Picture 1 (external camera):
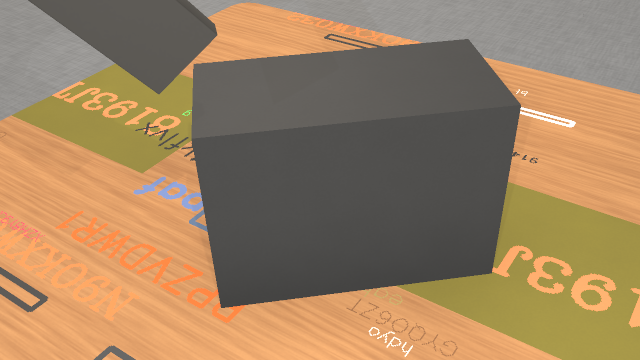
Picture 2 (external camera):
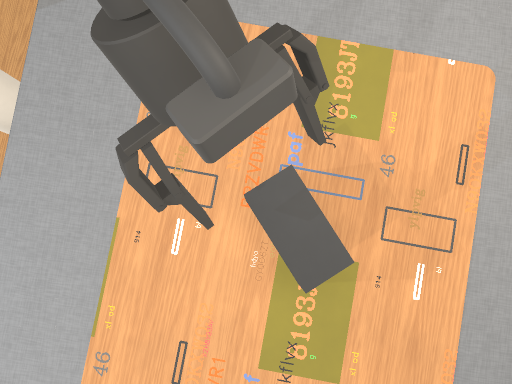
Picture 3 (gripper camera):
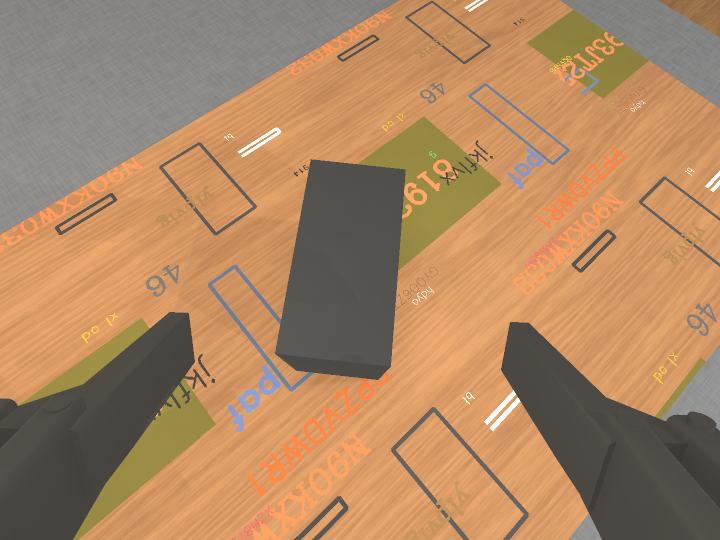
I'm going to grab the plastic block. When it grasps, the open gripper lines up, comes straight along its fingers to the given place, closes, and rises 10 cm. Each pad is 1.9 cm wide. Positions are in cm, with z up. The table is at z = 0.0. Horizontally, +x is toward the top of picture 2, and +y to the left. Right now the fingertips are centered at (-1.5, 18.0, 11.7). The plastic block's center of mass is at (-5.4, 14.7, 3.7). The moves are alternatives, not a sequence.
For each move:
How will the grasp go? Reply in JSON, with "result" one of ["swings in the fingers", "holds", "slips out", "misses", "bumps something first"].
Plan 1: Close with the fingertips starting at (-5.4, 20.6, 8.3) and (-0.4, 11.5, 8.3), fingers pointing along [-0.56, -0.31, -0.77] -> {"result": "misses"}
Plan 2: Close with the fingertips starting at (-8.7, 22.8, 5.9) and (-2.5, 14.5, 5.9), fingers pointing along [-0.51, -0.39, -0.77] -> {"result": "bumps something first"}
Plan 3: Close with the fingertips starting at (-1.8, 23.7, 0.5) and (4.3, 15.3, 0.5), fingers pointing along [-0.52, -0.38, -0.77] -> {"result": "bumps something first"}
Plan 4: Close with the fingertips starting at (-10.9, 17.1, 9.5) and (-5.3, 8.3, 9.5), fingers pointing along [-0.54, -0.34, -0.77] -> {"result": "misses"}
